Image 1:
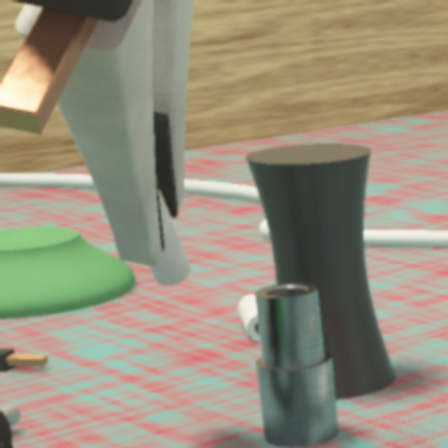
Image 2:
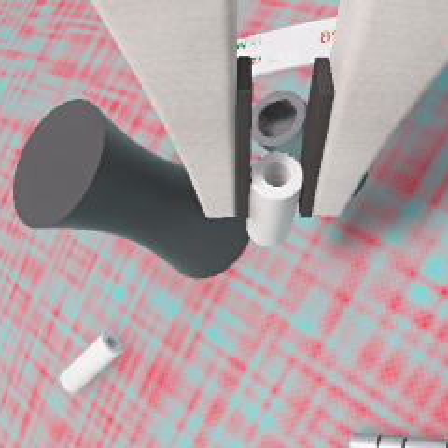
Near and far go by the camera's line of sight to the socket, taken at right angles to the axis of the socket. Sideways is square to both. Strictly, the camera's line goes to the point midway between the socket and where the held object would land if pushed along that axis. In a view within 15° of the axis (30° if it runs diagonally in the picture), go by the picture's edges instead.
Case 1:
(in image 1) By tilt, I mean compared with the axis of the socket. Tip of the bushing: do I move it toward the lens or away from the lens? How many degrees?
Toward the lens, 30°

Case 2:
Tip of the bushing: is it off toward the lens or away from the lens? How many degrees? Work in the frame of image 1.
Away from the lens, 30°

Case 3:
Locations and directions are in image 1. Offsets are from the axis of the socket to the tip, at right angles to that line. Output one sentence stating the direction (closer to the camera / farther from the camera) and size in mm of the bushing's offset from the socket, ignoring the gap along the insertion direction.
The bushing is 13.5 mm farther from the camera.

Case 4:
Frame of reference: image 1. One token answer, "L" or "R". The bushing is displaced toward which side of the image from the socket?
L

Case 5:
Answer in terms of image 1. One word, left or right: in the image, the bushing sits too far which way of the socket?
left

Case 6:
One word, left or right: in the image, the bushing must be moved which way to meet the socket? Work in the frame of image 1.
right

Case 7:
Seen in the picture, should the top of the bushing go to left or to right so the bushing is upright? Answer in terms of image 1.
right

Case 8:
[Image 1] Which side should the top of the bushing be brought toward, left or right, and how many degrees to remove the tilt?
Right, 10°

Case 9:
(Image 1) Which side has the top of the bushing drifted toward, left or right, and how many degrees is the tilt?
Left, 10°
